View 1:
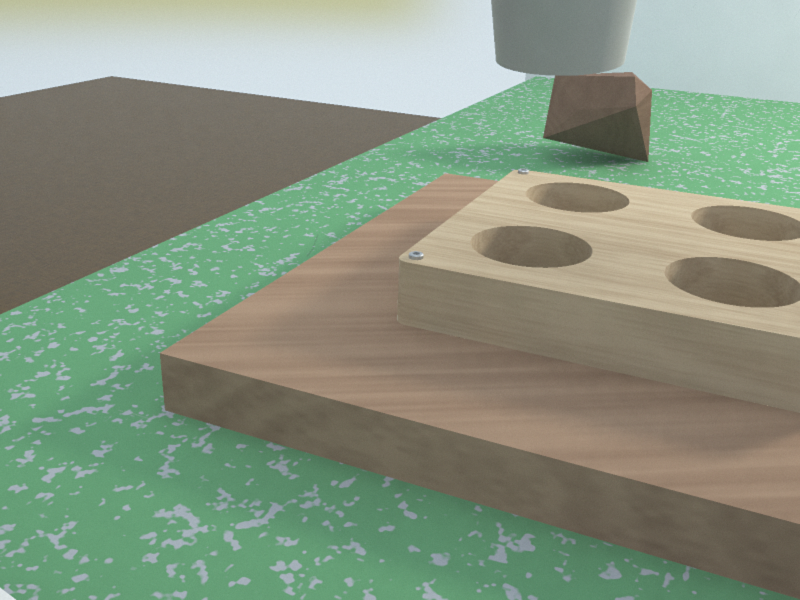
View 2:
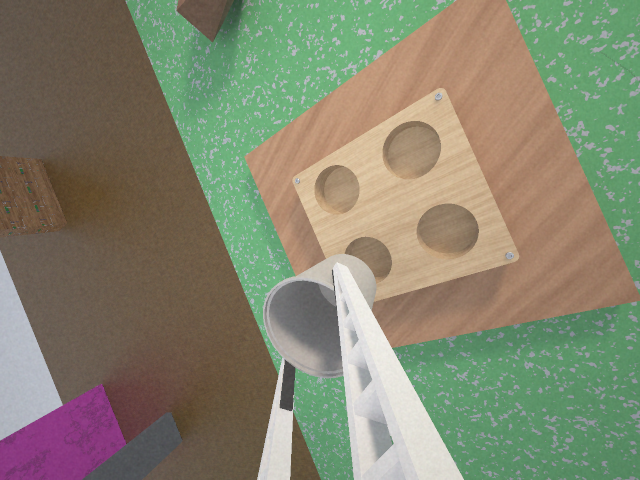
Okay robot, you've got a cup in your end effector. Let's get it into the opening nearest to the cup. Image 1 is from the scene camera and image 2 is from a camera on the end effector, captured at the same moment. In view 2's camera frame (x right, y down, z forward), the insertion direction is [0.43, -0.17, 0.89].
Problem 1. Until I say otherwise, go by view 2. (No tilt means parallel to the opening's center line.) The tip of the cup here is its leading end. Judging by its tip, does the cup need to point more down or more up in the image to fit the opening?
down
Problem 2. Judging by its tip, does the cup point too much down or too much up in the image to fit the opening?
up
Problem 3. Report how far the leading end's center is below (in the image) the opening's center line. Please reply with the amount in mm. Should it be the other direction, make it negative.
-1.1
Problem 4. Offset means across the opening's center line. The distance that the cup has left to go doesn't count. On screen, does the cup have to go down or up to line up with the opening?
Down
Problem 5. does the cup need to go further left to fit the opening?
yes
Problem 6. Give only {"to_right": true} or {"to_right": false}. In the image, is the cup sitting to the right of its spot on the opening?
{"to_right": true}
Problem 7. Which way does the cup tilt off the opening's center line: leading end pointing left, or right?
Left
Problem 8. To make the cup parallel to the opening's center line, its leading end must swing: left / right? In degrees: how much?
Right, 2°
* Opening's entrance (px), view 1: (530, 245)
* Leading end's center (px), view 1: (559, 59)
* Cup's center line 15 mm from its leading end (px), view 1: (562, 11)
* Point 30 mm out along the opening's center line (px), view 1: (538, 163)
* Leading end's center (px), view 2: (345, 283)
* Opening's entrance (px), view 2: (367, 260)
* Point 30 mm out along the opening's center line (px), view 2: (356, 270)
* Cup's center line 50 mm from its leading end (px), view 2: (314, 324)
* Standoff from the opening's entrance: 64.9 mm
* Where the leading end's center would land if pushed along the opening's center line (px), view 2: (370, 260)
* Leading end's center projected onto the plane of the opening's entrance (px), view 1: (540, 247)
